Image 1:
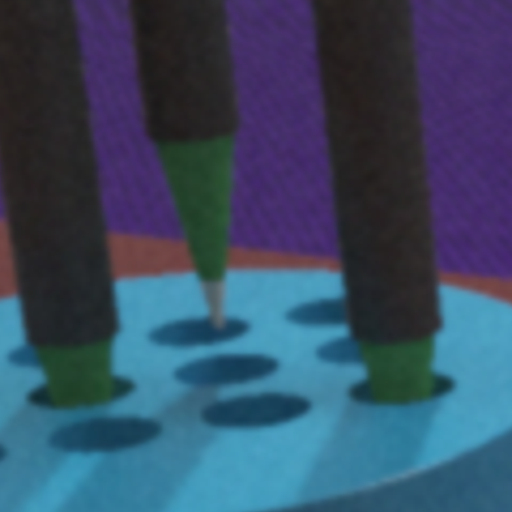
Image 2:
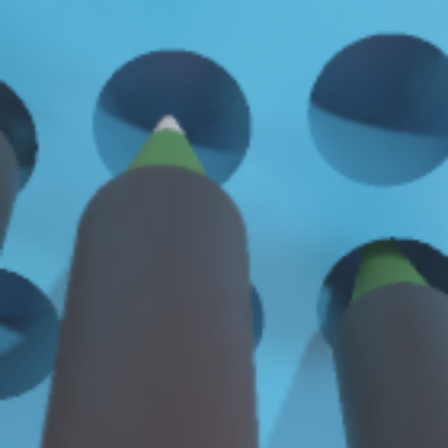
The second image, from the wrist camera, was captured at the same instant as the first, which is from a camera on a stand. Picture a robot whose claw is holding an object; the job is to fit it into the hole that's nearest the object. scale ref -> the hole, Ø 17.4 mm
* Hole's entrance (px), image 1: (226, 369)
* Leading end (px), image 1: (218, 326)
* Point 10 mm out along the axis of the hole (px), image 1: (219, 311)
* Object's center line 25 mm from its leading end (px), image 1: (199, 178)
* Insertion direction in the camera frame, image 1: [0.03, 0.92, 0.39]
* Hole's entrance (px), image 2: (172, 127)
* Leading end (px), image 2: (168, 123)
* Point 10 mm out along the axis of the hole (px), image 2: (170, 159)
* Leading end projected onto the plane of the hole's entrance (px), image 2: (170, 102)
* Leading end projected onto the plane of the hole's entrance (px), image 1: (223, 365)
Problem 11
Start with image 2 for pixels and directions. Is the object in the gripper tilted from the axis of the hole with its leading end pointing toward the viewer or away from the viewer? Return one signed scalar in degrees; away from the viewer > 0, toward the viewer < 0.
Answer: 0
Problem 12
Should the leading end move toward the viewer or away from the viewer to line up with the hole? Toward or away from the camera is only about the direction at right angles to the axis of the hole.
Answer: Away
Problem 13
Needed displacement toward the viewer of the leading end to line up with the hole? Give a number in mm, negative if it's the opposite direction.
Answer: -2.7
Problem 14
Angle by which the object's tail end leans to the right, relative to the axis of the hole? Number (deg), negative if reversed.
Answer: 0
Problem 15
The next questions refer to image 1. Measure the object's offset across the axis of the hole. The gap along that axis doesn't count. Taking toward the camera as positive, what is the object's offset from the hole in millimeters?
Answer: -2.7 mm
